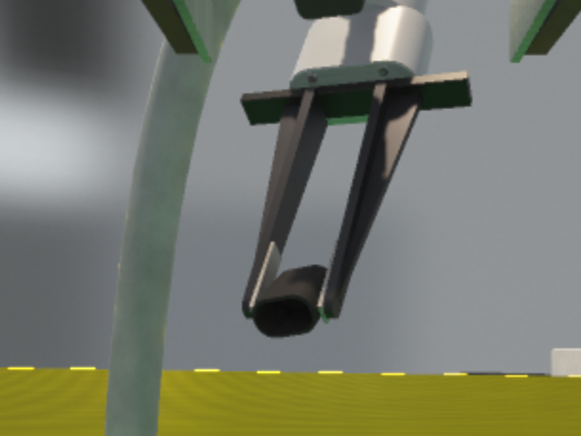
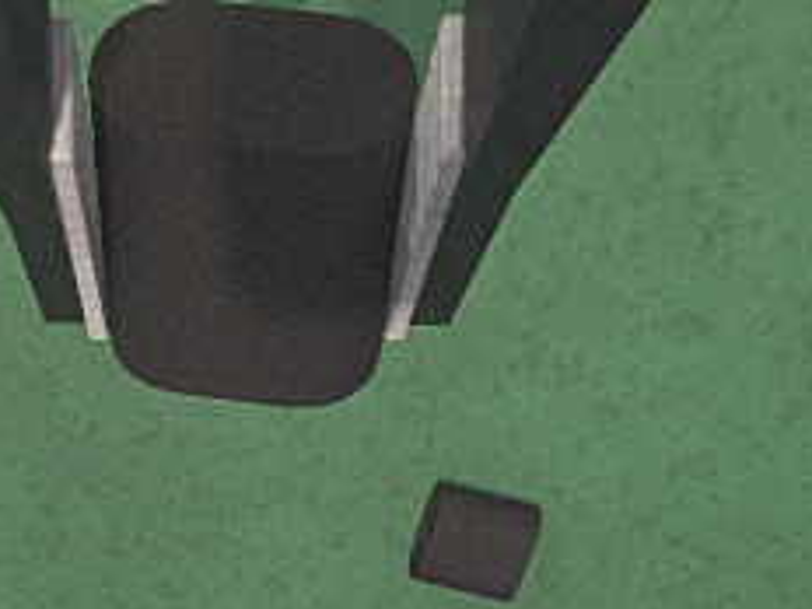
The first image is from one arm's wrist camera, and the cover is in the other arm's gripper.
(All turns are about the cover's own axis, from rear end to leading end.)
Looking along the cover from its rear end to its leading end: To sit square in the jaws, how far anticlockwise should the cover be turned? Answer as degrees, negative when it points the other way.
10
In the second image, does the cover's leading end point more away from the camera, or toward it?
Away
